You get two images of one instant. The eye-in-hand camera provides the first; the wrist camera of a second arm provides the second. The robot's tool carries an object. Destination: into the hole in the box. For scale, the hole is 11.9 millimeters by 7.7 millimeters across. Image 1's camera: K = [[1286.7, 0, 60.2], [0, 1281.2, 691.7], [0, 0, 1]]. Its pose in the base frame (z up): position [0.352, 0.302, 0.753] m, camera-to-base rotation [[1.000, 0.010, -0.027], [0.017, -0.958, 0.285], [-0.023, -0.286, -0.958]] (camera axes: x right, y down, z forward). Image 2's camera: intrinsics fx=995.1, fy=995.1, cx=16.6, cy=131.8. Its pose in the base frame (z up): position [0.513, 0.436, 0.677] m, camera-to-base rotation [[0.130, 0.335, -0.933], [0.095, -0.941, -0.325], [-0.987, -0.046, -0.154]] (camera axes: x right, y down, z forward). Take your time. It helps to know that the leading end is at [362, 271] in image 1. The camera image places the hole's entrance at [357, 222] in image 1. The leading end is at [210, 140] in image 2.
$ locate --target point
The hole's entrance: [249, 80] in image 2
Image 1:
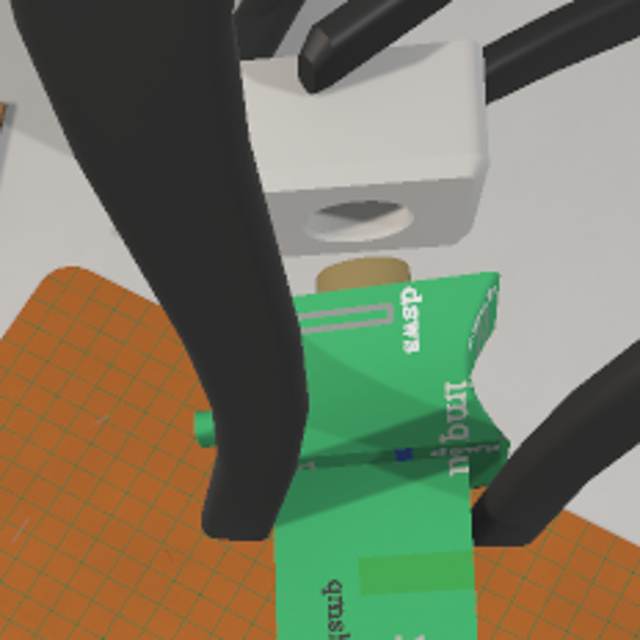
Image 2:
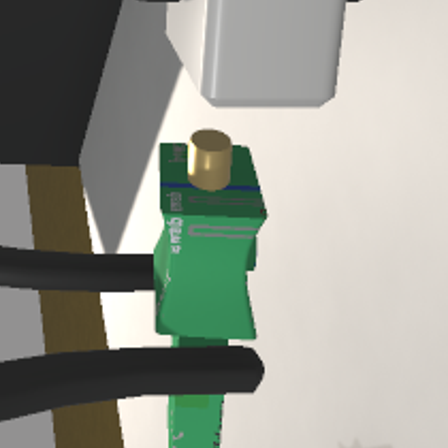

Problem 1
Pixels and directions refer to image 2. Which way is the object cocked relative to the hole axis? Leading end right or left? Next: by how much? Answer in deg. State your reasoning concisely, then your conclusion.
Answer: Leading end at [210, 140]
50 mm back along its center line: [191, 428]
If it were straight, that would be at [189, 427]
The difference has a component of 2.4 px right
At about 6.26 px/mm, that's 2.4 / 6.26 = 0.4 mm
Its back end leans asin(0.4 / 50) = 0° that way
So: 0°
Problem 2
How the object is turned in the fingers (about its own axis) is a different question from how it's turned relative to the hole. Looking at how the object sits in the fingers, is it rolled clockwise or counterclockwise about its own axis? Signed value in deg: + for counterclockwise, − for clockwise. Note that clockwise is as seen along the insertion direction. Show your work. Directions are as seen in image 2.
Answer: Across its leading end, its midline runs from [190, 139] to [231, 140]
Square in the fingers, that would run from [191, 141] to [229, 139]
So it's rolled about 16° counterclockwise
So: 16
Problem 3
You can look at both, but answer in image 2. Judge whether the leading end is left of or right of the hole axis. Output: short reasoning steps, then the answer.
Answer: Leading end at [210, 140], hole at [249, 80]
Gap along the axis ≈ 9.1 mm
Pushed straight in, it lands at [215, 80]
Its miss has a component of 34.6 px left
Scale that way ≈ 7.15 px/mm
Offset = 34.6 / 7.15 = 4.8 mm
So: Left
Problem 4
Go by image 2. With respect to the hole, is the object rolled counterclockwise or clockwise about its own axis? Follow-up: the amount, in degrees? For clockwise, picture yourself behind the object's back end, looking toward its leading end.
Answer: Counterclockwise, 7°
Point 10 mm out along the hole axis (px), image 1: [359, 299]
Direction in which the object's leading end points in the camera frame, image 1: [0.01, -0.98, 0.19]
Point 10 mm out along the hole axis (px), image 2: [244, 146]
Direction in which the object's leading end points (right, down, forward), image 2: [0.00, -0.94, -0.33]
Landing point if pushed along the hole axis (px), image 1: [359, 198]
